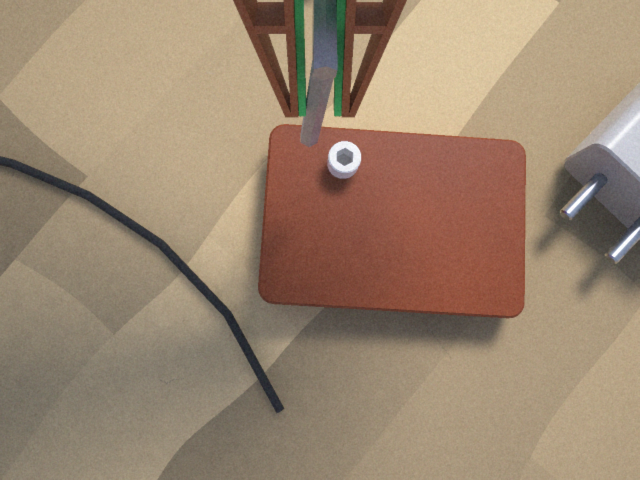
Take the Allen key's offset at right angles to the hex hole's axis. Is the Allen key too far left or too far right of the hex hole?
left
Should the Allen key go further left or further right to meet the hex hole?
right
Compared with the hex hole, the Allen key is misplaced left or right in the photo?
Left
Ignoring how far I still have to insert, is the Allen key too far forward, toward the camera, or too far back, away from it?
It's too far forward.
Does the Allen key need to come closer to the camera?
No.
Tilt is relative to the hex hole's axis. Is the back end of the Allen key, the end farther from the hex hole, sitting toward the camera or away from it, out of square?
Away from it
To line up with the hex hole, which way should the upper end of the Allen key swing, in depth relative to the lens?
Toward the lens
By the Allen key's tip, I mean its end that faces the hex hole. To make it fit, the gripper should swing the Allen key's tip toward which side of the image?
Right
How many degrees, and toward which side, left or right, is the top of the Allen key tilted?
3 degrees, right
